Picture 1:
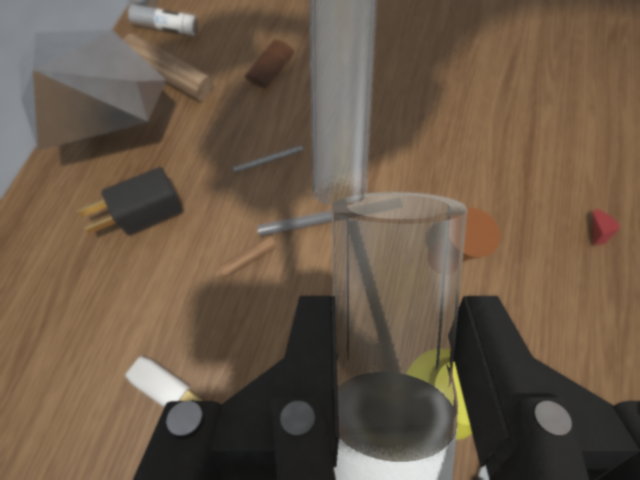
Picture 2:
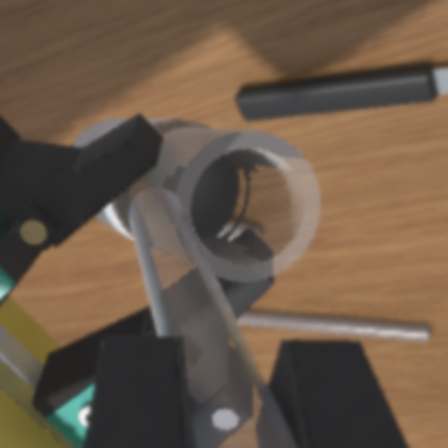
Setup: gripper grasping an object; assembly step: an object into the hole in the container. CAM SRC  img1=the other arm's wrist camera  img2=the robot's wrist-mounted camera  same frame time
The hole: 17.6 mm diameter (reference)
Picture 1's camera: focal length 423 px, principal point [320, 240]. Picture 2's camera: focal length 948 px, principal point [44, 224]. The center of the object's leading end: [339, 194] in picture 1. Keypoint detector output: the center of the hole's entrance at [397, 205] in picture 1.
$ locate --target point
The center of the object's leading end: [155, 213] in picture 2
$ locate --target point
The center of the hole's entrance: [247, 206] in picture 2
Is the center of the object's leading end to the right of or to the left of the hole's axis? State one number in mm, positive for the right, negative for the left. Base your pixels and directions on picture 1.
-9

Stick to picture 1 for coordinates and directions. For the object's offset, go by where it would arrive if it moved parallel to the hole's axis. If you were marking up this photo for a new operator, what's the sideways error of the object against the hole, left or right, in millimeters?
Left, 9 mm

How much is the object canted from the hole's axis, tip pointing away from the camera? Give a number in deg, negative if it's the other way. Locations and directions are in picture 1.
12

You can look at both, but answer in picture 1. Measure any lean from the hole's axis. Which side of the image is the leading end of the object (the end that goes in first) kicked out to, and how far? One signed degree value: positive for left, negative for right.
2°

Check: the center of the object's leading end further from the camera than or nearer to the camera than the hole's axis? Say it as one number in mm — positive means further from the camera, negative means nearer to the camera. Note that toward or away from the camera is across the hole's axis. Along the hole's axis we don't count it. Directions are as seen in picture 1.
-12

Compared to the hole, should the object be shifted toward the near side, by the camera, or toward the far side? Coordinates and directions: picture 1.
Toward the far side, 12 mm.
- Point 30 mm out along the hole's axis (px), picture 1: [404, 11]
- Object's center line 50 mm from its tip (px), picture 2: [206, 355]
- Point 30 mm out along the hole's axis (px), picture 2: [331, 230]
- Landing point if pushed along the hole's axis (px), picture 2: [148, 210]
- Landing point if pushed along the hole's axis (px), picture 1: [339, 224]
